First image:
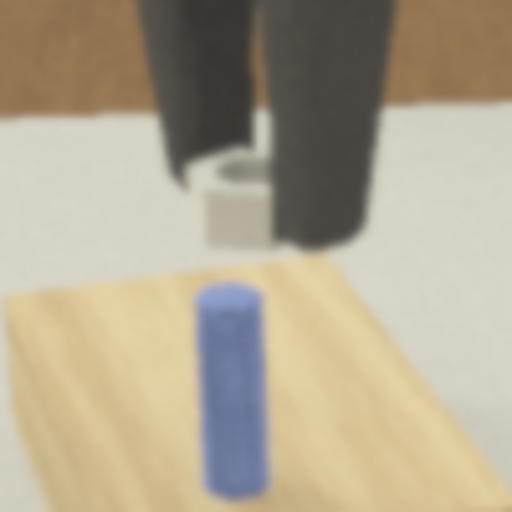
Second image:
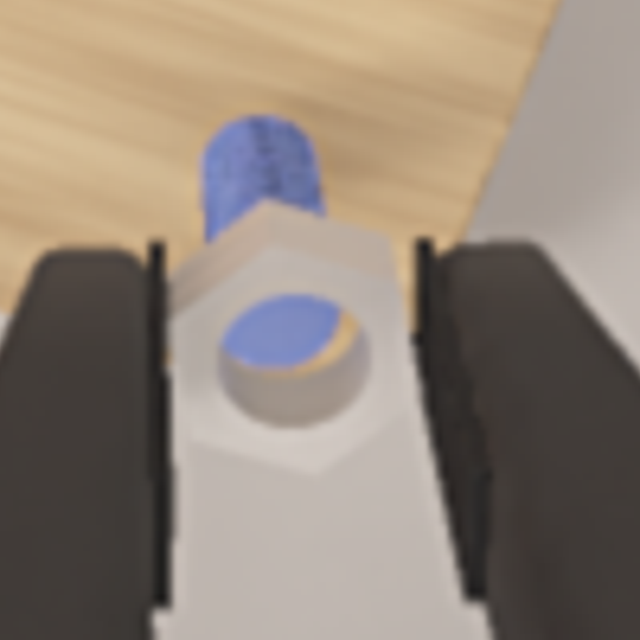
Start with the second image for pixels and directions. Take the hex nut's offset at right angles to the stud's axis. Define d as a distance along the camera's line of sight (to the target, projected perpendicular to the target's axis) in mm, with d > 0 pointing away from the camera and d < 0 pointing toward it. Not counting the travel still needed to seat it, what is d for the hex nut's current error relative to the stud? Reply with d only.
-3.5
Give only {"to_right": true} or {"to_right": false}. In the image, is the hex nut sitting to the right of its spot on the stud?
{"to_right": true}
